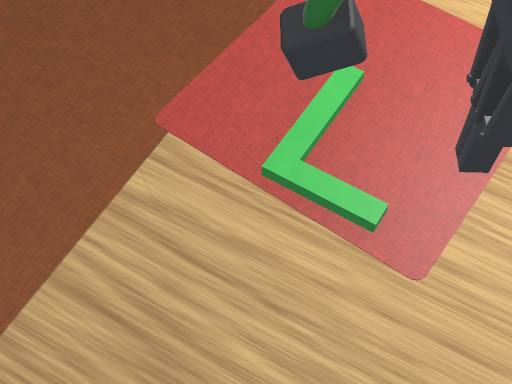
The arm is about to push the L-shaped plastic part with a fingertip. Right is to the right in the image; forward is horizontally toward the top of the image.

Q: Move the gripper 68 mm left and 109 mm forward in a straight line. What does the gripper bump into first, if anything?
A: Nothing
